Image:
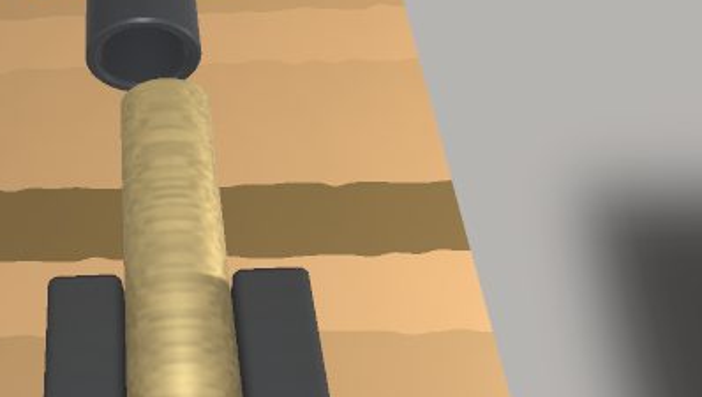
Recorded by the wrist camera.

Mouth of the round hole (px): [143, 58]
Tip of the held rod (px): [164, 105]
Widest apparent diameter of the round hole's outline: 88 px
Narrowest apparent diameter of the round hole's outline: 56 px
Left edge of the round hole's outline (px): [99, 61]
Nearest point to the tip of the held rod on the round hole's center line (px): [145, 102]
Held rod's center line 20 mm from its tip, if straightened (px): [173, 234]
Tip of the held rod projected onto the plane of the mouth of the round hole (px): [162, 61]

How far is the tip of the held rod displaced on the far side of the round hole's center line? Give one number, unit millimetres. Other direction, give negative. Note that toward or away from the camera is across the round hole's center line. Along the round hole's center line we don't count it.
1

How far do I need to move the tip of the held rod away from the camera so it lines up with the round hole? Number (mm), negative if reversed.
-1

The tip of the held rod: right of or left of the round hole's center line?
Right

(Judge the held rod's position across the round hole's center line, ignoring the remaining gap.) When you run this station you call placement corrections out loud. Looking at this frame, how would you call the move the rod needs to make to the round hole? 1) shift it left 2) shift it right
1
